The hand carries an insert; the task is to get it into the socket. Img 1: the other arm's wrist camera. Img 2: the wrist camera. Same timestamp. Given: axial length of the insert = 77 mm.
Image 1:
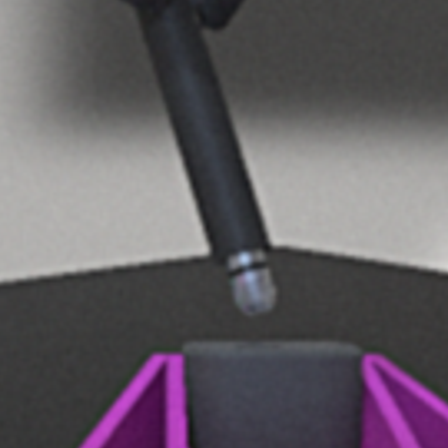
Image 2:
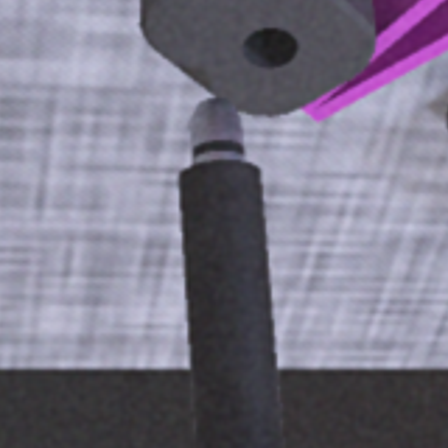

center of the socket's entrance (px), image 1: (257, 345)

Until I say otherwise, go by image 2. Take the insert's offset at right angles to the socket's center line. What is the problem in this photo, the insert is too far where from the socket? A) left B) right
A

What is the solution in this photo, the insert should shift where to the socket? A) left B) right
B
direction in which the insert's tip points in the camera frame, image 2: [-0.07, -0.94, 0.32]
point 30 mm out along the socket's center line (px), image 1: (257, 83)
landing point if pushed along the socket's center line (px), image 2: (214, 75)
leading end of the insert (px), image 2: (214, 104)

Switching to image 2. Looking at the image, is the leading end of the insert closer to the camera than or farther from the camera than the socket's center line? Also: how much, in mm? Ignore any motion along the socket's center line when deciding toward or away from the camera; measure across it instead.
farther, 3.3 mm

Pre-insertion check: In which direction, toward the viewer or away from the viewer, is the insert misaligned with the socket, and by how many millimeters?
Away from the viewer, 3.3 mm
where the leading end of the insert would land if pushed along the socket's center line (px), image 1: (259, 342)
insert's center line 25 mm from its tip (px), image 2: (234, 372)
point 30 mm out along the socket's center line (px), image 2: (280, 319)

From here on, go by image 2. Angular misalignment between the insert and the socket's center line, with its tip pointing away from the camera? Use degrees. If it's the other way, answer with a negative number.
-19
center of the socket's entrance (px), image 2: (270, 48)
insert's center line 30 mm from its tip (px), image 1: (188, 82)

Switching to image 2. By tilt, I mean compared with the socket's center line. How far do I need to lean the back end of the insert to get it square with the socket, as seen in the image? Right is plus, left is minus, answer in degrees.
-3°

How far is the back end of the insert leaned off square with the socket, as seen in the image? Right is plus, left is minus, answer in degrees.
3°
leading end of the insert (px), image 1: (259, 310)
